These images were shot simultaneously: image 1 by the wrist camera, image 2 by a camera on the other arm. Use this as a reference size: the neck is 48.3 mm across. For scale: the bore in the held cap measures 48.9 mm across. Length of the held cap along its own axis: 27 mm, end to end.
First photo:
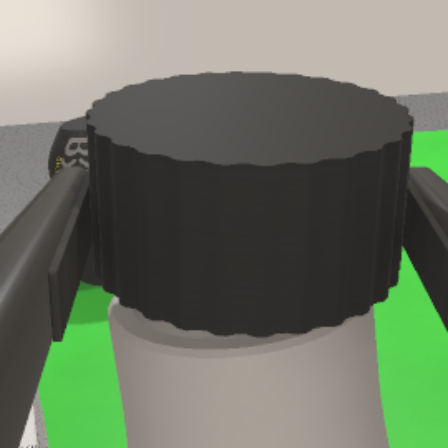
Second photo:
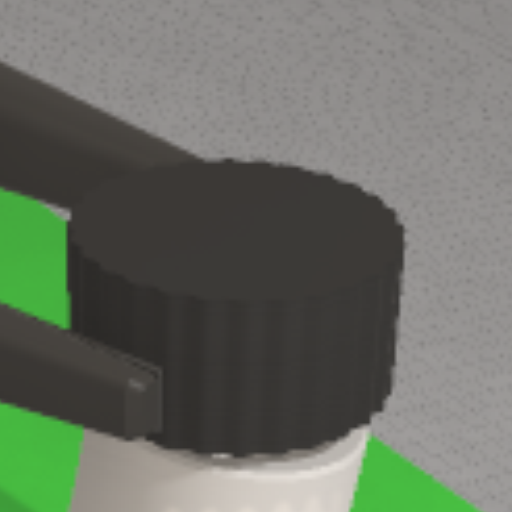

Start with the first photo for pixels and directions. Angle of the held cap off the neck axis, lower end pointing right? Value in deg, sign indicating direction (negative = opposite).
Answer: -6.9

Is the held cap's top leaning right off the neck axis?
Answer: yes

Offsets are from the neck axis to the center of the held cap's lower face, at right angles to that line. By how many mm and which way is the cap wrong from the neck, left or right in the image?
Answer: 2.1 mm right

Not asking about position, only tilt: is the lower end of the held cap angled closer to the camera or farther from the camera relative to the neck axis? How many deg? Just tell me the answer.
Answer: 5.6° farther

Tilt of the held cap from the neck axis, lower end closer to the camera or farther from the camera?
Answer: farther

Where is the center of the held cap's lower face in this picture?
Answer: (245, 254)

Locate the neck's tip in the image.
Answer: (237, 287)

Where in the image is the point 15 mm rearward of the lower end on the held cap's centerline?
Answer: (246, 177)

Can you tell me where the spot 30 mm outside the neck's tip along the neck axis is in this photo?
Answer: (218, 128)

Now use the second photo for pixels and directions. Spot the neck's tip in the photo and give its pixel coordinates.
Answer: (231, 403)

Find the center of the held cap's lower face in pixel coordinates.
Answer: (230, 373)

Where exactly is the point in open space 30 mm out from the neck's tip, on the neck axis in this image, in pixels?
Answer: (265, 243)

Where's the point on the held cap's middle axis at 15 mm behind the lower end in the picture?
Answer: (234, 294)

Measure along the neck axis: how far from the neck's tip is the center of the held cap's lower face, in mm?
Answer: 6.2 mm

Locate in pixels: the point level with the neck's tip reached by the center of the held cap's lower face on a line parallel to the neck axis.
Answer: (224, 406)

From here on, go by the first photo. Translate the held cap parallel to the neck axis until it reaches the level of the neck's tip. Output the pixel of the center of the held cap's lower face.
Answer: (249, 286)
